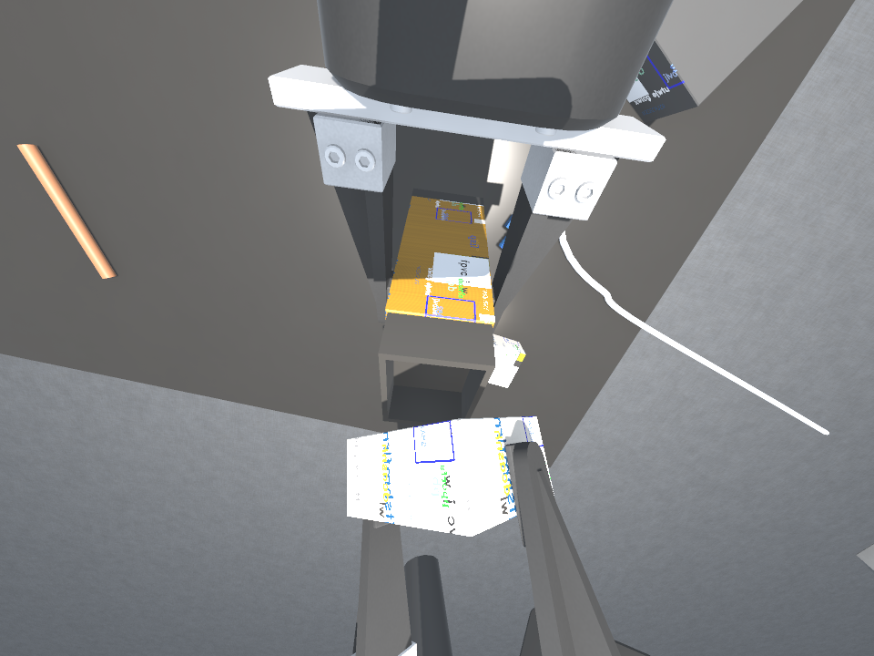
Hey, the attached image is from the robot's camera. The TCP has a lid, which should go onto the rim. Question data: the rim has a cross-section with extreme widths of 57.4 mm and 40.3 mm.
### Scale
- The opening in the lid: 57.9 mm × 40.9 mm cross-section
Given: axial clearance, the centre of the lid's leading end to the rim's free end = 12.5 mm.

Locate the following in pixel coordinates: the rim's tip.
(429, 398)
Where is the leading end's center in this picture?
(437, 427)
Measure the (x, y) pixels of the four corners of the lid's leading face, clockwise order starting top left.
(347, 438), (456, 418), (536, 415), (427, 432)
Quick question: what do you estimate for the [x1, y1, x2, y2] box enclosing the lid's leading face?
[347, 415, 536, 438]
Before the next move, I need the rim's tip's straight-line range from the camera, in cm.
12.5 cm
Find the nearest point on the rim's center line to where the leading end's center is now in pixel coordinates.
(427, 427)
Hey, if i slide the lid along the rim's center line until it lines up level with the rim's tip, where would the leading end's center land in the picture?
(439, 398)
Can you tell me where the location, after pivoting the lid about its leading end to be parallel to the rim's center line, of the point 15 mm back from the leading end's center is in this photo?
(435, 469)
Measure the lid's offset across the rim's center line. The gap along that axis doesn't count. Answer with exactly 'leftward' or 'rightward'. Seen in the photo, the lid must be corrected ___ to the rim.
leftward
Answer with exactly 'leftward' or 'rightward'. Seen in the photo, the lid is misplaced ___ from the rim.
rightward
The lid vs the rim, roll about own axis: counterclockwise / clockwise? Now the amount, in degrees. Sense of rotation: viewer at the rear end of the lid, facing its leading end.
36.6° clockwise
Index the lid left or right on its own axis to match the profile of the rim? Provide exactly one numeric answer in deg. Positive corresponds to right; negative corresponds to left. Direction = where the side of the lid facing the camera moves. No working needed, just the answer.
-36.6
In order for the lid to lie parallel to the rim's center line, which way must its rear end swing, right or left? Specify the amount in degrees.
9.7° left
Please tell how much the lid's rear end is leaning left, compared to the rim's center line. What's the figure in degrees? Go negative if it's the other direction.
-9.7
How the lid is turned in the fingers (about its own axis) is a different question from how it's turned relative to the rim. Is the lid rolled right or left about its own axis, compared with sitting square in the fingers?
Left
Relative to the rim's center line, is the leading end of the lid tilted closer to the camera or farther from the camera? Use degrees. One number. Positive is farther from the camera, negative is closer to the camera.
-18.6
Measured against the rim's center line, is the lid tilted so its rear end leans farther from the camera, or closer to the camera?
Farther
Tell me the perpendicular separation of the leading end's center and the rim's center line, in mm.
4.0
